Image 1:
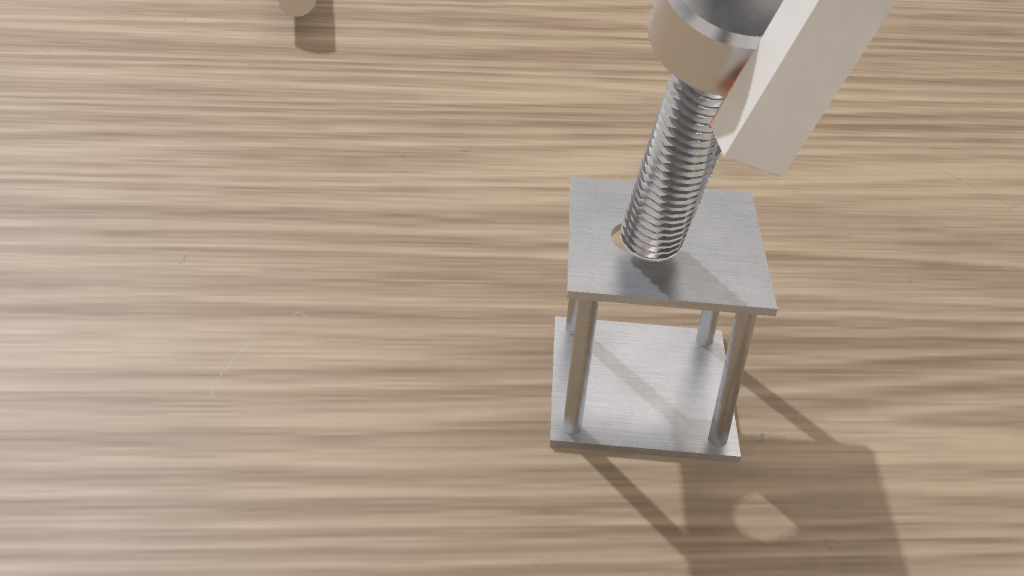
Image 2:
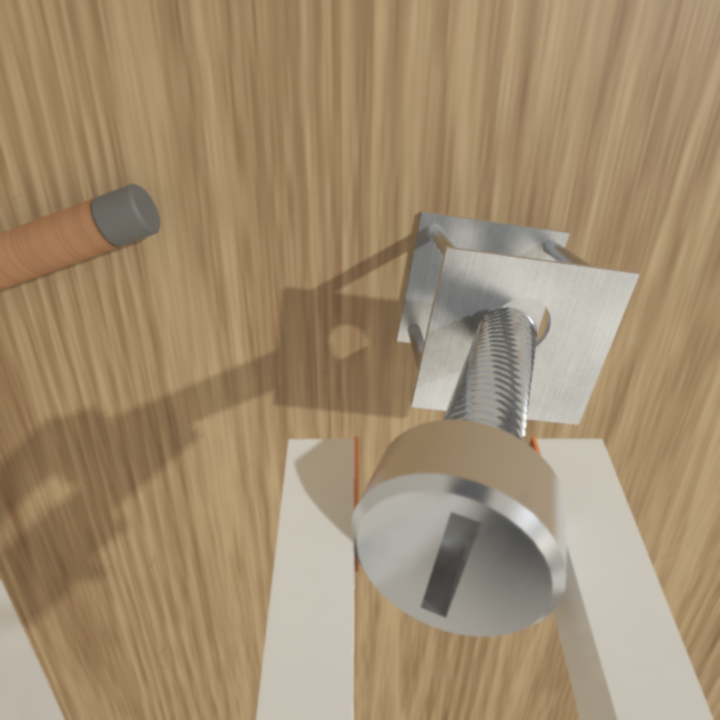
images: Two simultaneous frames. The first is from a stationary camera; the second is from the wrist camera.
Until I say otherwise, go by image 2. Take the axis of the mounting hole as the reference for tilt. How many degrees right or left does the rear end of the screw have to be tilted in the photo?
22° right.

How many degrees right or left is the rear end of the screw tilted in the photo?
22° left.

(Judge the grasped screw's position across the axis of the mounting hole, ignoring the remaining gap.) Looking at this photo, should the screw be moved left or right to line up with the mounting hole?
It should be moved right.

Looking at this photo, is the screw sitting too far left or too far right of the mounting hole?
It's sitting too far left.

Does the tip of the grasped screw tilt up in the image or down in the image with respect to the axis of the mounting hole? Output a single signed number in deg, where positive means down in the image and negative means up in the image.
-1

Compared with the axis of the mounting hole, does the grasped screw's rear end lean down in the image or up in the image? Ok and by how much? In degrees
Down, 1°
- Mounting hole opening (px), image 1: (644, 238)
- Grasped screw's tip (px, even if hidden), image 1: (651, 236)
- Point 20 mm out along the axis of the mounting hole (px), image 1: (655, 168)
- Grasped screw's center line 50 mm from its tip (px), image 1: (702, 98)
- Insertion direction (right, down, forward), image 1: [-0.07, 0.81, 0.58]
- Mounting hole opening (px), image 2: (520, 326)
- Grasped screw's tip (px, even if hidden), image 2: (506, 332)
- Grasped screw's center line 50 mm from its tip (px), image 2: (480, 438)
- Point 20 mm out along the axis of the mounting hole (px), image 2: (546, 358)
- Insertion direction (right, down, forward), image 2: [-0.03, -0.46, 0.89]
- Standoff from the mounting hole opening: 0.37 cm
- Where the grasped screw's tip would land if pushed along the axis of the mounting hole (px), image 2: (503, 327)
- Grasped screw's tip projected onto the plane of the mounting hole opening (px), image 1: (648, 249)
